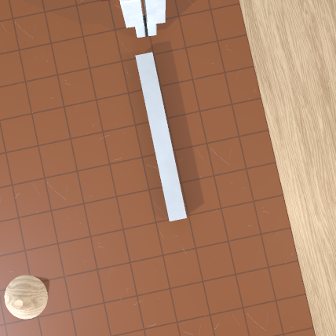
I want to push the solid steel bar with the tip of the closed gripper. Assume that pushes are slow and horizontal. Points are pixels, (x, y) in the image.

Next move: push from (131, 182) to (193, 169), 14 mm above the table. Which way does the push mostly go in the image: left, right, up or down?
right

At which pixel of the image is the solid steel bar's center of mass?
(160, 136)

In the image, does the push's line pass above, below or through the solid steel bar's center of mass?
Below it

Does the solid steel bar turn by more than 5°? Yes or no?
Yes
